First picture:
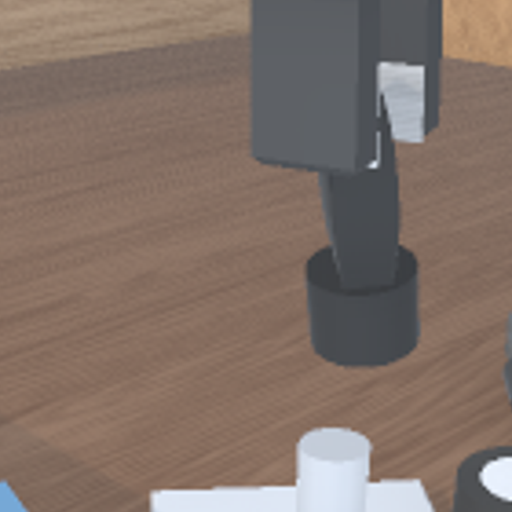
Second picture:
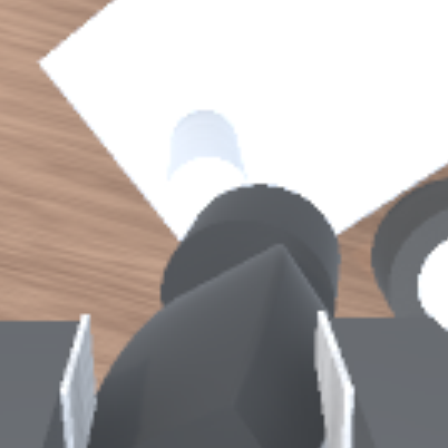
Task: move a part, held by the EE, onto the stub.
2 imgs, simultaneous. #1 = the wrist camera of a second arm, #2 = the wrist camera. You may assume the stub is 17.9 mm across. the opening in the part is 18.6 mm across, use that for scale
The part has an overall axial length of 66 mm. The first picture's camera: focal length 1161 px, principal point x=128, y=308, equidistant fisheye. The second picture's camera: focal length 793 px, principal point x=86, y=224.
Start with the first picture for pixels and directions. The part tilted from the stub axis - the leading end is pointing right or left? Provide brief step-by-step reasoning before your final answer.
Leading end at x=365, y=337
30 mm back along its center line: x=359, y=228
If it were straight, that would be at x=370, y=219
The difference has a component of 11.1 px left
At about 4.28 px/mm, that's 11.1 / 4.28 = 2.6 mm
Its back end leans asin(2.6 / 30) = 5° that way, so its leading end points right
=> right
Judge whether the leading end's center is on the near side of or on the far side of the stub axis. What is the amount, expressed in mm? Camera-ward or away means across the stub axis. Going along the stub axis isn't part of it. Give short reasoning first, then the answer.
The first picture: leading end at x=365, y=337, stub at x=334, y=444
The second picture: leading end at x=261, y=256, stub at x=207, y=199
Let g be the gap along the axis, d the offset away from the first picture's camera, and s the offset to the right in the first picture
s ≈ 6.0 mm
In the first picture it looks 26.3 mm out along the axis: 0.88 g + 0.47 d - 0.01 s = 26.3
In the second picture it looks 8.7 mm across the axis (right is positive): 0.94 d + 0.35 s = 8.7
Solving: g = 26.2 mm, d = 7.0 mm
=> 7.0 mm to the far side
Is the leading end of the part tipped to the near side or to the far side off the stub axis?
far side
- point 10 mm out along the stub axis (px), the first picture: x=336, y=408
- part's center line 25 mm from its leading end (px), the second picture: x=240, y=315
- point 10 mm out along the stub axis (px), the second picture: x=208, y=214
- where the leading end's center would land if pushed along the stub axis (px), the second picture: x=250, y=210
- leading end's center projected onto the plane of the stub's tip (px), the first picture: x=359, y=432
